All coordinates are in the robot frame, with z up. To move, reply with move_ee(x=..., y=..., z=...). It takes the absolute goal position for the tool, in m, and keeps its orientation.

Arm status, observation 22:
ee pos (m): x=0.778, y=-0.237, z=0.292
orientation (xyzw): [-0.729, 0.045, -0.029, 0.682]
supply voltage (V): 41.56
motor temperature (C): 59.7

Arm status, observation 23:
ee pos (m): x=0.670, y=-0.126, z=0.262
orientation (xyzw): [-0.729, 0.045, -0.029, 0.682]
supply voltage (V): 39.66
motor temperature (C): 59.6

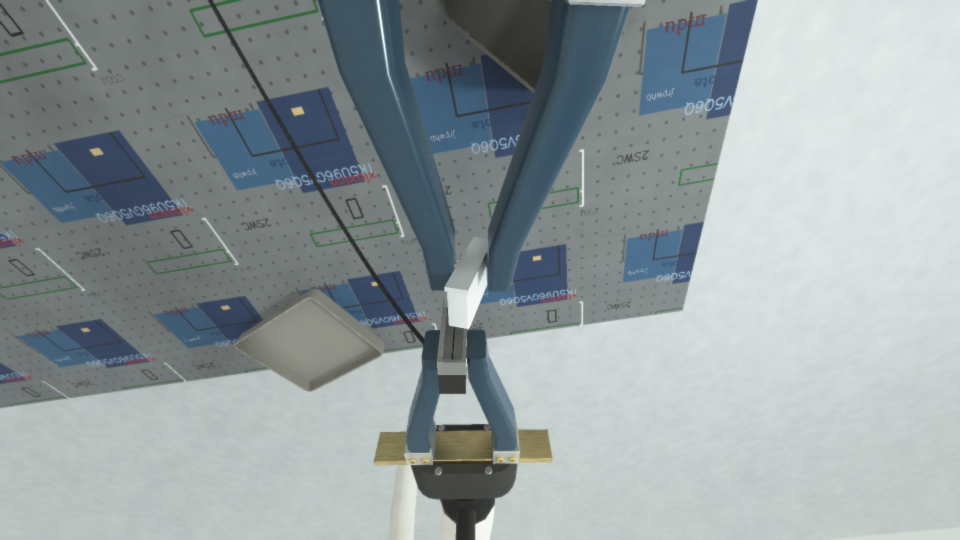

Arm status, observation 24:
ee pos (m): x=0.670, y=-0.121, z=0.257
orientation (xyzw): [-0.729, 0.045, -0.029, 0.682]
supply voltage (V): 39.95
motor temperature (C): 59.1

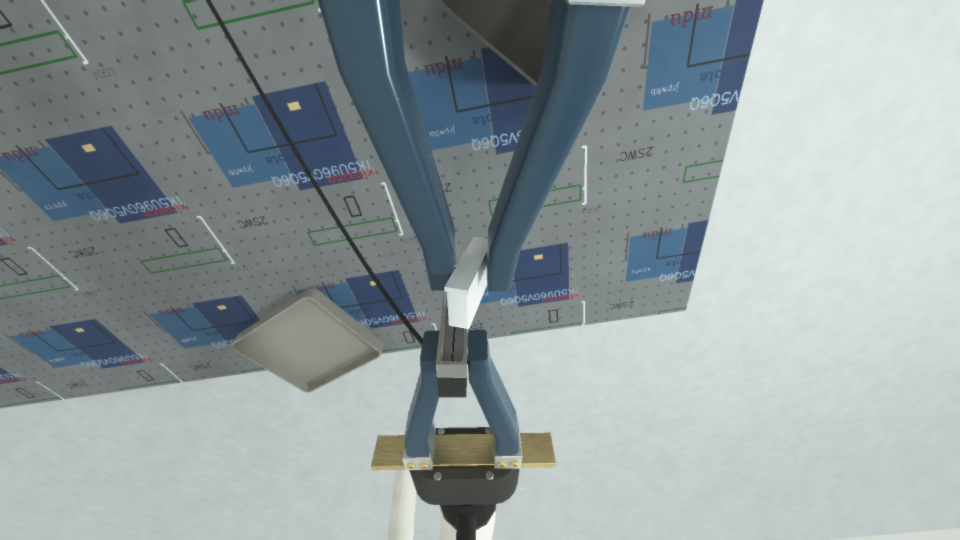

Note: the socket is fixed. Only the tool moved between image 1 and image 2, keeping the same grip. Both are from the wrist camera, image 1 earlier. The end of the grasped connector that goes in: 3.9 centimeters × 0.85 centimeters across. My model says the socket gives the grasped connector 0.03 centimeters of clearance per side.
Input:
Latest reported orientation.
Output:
[-0.729, 0.045, -0.029, 0.682]

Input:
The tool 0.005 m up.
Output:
move_ee(x=0.670, y=-0.121, z=0.262)

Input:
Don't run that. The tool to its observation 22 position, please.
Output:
move_ee(x=0.778, y=-0.237, z=0.292)
